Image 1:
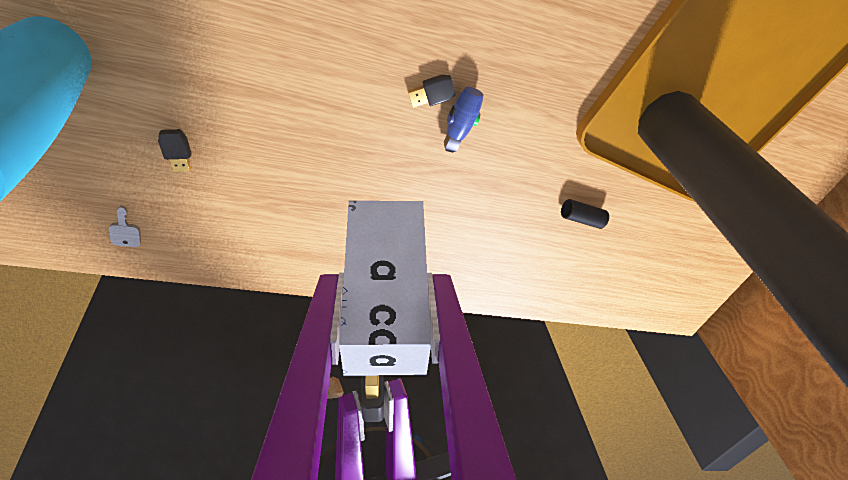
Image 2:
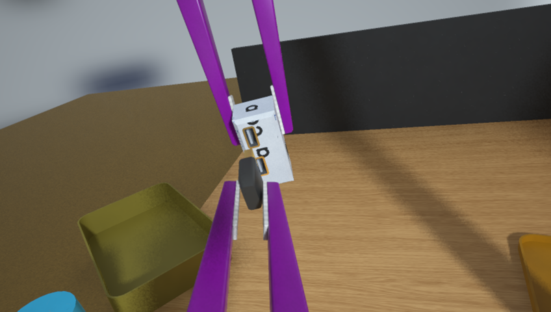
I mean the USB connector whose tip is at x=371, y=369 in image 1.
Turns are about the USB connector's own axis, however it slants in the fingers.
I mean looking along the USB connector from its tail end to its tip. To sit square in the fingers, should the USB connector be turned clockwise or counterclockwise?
Clockwise

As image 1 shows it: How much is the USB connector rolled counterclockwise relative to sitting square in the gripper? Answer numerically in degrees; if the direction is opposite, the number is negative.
-17

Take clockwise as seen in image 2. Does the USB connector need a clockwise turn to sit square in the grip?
Yes
